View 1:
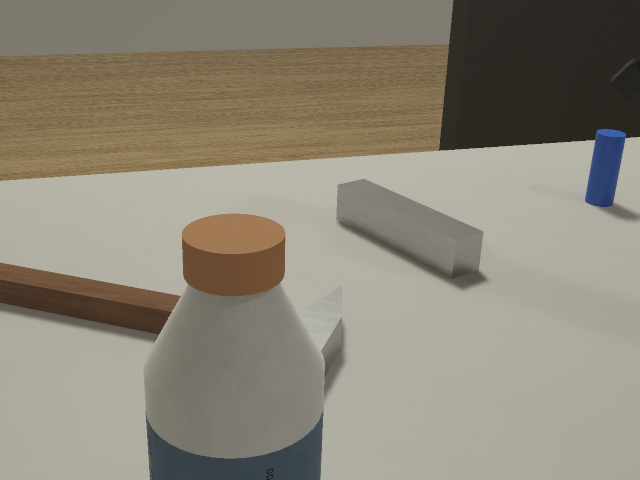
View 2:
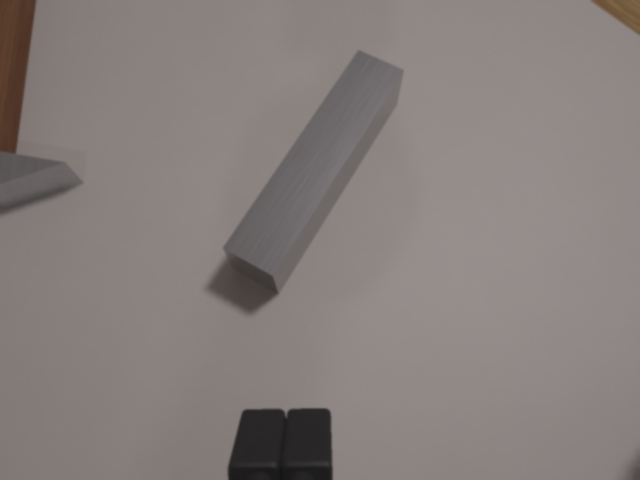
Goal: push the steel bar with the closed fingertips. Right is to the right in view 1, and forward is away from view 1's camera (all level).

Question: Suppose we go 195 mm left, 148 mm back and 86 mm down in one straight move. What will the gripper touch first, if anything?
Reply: Nothing
